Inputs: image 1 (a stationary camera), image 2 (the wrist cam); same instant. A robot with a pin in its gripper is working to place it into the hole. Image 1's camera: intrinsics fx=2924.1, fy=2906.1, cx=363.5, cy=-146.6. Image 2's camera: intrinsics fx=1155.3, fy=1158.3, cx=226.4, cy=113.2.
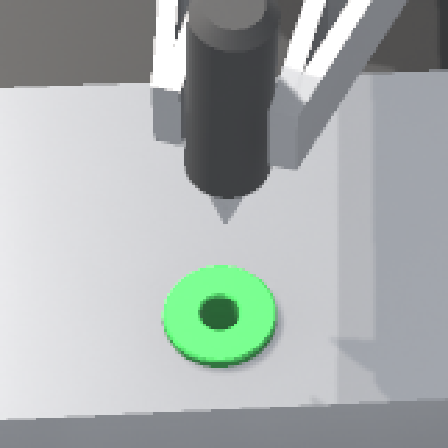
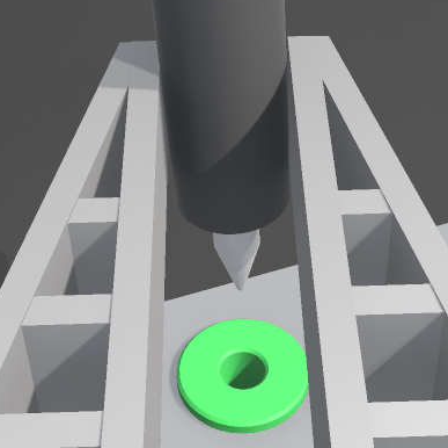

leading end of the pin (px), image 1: [225, 222]
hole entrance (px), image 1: [220, 312]
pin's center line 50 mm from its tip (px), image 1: [234, 10]
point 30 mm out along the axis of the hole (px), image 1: [217, 196]
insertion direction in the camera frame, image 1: [-0.02, 0.66, 0.75]
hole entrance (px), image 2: [242, 368]
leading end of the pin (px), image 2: [240, 288]
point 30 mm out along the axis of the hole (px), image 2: [238, 197]
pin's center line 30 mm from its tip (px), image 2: [224, 80]
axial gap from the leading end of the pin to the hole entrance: 18.9 mm
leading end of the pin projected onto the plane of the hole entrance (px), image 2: [242, 390]
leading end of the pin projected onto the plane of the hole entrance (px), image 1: [226, 293]

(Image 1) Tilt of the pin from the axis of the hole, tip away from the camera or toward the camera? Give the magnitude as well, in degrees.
away, 1 degree

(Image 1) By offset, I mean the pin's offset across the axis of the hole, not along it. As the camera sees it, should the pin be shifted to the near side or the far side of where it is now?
the near side

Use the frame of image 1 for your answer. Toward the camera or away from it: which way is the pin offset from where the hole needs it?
Away
